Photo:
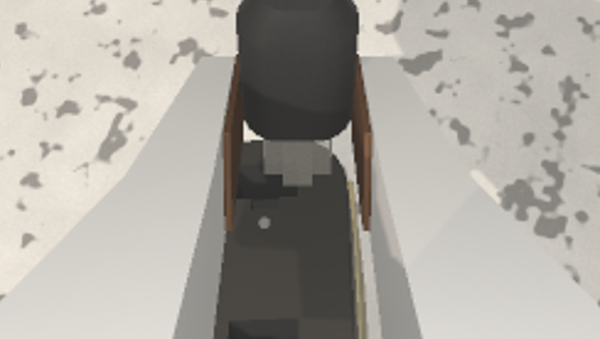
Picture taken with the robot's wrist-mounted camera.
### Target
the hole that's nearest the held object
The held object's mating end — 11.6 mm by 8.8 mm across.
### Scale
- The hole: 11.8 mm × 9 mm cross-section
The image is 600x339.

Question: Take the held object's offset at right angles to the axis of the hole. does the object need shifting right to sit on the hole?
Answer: no

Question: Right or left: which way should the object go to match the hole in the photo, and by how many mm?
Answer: Left, 6.6 mm

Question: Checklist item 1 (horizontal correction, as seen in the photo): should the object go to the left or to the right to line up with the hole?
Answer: Left

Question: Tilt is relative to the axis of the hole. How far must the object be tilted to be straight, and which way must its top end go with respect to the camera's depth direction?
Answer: 2.1 degrees, top end toward the camera

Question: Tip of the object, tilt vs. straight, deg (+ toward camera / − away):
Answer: 2.1°

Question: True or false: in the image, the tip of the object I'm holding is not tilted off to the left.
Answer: False
